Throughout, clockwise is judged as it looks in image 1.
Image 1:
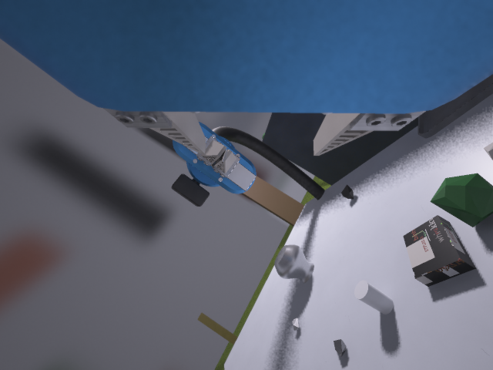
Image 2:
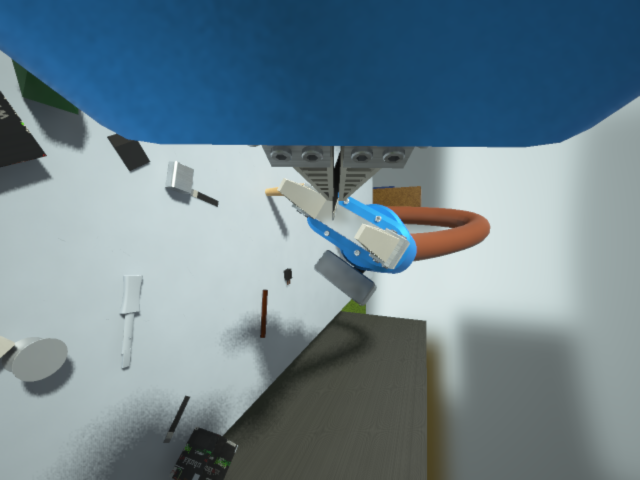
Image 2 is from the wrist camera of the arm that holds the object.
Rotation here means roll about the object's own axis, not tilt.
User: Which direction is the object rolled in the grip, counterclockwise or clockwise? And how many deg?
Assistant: Counterclockwise, 15°

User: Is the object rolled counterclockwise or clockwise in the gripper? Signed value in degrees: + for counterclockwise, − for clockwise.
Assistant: 15
